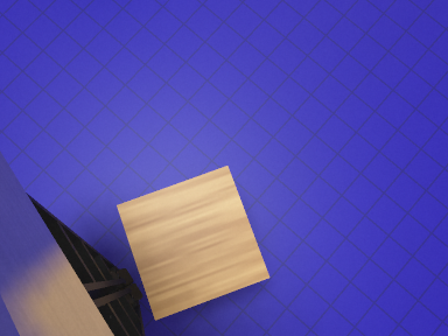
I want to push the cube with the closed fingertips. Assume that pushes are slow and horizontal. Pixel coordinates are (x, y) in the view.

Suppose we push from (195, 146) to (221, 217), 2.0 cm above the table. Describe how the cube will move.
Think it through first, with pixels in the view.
In the view, it goes mostly down.
The center of mass is at (194, 242).
The push's line passes right of the center of mass.
Pushing down, right of the center of mass, turns it clockwise.
Answer: It slides, and turns clockwise by about 30° (seen from above).
